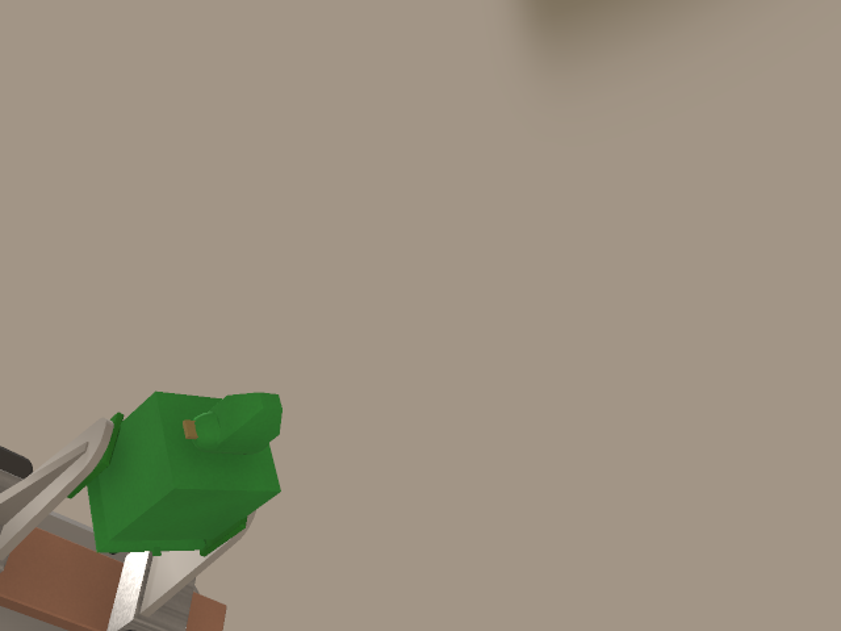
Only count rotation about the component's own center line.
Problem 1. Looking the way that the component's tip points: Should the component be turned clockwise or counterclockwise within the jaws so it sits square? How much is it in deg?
Counterclockwise, 24 degrees

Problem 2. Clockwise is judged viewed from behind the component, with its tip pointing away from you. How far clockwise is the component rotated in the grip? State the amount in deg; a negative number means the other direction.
24
